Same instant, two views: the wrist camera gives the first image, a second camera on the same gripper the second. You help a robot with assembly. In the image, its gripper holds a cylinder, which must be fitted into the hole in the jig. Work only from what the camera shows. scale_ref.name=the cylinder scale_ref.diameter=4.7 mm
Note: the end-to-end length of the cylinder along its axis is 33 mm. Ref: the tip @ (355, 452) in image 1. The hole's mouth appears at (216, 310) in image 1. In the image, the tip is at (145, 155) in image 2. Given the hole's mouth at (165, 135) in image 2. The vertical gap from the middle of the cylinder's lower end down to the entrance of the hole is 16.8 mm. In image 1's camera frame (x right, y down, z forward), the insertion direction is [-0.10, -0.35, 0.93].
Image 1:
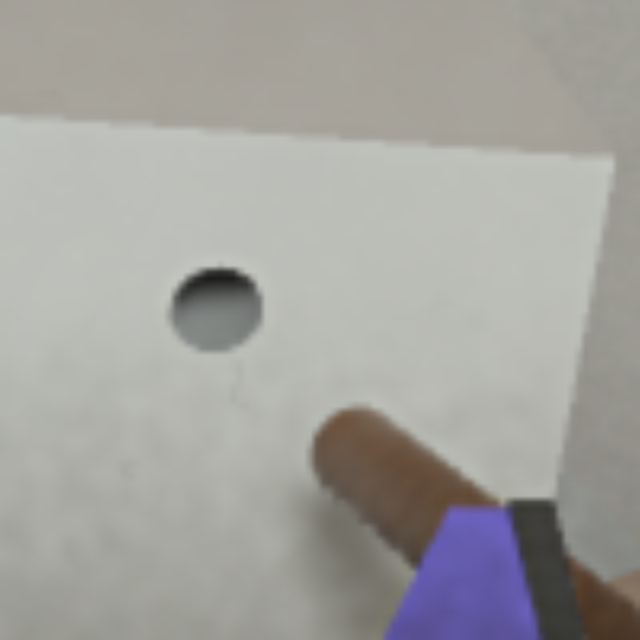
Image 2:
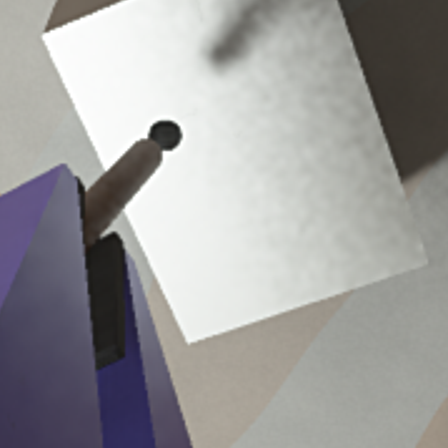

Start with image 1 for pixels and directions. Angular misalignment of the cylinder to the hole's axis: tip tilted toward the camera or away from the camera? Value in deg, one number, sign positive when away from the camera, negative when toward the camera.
4.9
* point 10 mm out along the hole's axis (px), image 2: (163, 163)
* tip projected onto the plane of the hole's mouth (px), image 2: (150, 109)
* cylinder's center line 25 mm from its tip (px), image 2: (84, 222)
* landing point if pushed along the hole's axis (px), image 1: (300, 309)
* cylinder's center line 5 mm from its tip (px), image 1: (395, 484)
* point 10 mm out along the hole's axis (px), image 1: (242, 392)

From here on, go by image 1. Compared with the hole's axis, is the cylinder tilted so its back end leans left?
no

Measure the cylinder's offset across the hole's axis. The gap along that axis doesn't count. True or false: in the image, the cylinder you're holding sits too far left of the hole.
False

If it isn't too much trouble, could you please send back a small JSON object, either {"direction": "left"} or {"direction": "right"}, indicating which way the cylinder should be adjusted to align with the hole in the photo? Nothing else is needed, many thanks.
{"direction": "left"}

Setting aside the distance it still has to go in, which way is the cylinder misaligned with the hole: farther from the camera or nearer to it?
Farther

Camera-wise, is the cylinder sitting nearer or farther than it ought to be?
farther

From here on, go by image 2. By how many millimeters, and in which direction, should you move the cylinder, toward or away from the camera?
3.8 mm away from the camera

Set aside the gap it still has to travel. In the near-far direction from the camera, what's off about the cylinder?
It's too near the camera.

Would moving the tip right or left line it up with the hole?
right
